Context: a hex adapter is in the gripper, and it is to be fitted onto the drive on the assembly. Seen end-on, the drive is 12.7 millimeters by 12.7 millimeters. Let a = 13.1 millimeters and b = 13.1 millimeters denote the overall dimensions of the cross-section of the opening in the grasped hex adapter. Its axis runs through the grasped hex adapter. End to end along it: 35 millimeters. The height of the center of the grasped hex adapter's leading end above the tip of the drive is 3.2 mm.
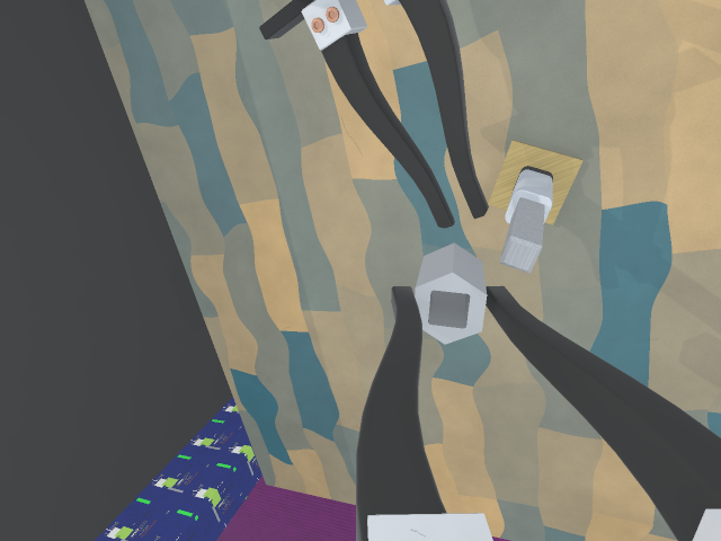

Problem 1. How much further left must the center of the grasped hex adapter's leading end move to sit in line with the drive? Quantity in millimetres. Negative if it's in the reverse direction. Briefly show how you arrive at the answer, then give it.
Leading end at [451, 273], drive at [520, 256]
Gap along the axis ≈ 3.2 mm
Pushed straight on, it lands at [452, 270]
Its miss has a component of 59.0 px left
Scale that way ≈ 2.54 px/mm
Offset = 59.0 / 2.54 = 23.2 mm
=> -23.2

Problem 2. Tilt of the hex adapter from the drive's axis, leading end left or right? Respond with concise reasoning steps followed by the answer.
Leading end at [451, 273]
30 mm back along its center line: [449, 303]
If it were straight, that would be at [434, 308]
The difference has a component of 12.7 px right
At about 2.86 px/mm, that's 12.7 / 2.86 = 4.4 mm
Its rear end leans asin(4.4 / 30) = 8° that way, so its leading end points left
=> Left

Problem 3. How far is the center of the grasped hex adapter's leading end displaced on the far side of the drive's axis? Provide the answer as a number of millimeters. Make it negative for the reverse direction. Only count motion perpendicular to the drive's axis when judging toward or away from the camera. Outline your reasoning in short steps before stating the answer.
Leading end at [451, 273], drive at [520, 256]
Gap along the axis ≈ 3.2 mm
Pushed straight on, it lands at [452, 270]
Its miss has a component of 34.0 px to the far side
Scale that way ≈ 2.24 px/mm
Offset = 34.0 / 2.24 = 15.2 mm
=> 15.2

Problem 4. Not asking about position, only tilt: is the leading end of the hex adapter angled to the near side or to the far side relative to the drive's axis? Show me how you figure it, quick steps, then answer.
If it were straight, the hex adapter would be seen about 27° from end-on
It's seen about 20° from end-on
Its rear end leans 27 - 20 = 7° to the near side, so its leading end points to the far side
=> Far side

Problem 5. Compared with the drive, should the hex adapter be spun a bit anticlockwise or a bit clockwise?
clockwise
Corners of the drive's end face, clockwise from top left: [511, 240], [538, 249], [528, 272], [501, 263]
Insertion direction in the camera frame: [0.38, -0.41, 0.83]
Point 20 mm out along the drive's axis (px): [516, 277]
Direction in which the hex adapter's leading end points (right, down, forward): [0.22, -0.34, 0.91]
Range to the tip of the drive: 17.9 cm
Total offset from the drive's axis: 27.8 mm
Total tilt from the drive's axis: 11°
